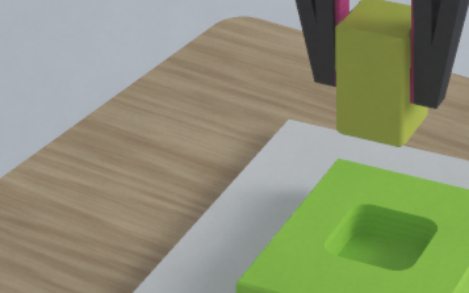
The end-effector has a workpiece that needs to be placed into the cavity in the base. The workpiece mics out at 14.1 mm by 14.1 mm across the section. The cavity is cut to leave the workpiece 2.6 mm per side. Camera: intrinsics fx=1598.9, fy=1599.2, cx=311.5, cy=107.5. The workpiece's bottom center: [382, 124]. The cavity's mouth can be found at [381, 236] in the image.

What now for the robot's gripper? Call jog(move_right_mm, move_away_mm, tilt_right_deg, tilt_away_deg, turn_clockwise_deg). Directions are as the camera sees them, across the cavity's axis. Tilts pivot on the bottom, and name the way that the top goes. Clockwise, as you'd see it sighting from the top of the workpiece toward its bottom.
jog(0.0, 0.0, 0, 0, 0)
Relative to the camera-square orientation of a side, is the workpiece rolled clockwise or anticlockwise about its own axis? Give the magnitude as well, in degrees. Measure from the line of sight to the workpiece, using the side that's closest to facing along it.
Clockwise, 22°
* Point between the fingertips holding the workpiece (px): [379, 90]
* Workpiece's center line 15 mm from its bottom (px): [383, 56]
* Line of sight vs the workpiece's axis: 58°
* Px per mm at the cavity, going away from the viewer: 2.9
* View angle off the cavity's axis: 54°
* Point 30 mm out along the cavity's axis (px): [382, 108]
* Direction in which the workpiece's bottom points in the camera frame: [0.02, 0.86, 0.52]
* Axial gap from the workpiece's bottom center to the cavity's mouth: 26.5 mm
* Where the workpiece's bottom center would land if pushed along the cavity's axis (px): [381, 236]
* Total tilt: 0°
